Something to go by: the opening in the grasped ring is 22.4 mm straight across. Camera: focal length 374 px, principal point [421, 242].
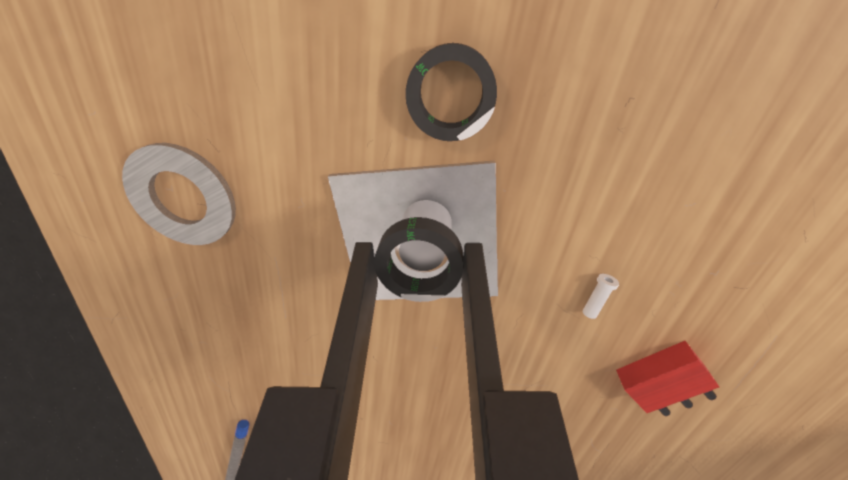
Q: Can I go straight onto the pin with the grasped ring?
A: Yes. It's lined up and straight, so slide it straight on.
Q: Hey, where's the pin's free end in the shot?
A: [421, 252]
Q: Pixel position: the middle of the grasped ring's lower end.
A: [420, 254]
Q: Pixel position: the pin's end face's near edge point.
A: [425, 233]
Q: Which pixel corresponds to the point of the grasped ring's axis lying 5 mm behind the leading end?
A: [419, 261]
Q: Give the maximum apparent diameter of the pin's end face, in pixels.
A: 46
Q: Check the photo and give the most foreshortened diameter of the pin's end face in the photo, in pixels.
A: 38
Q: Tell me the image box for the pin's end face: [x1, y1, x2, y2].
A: [399, 232, 444, 271]
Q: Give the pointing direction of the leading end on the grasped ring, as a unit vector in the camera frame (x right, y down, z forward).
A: [0.09, -0.52, 0.85]
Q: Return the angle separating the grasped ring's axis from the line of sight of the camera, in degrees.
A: 34
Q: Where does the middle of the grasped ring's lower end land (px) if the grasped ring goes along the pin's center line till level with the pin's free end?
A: [420, 252]
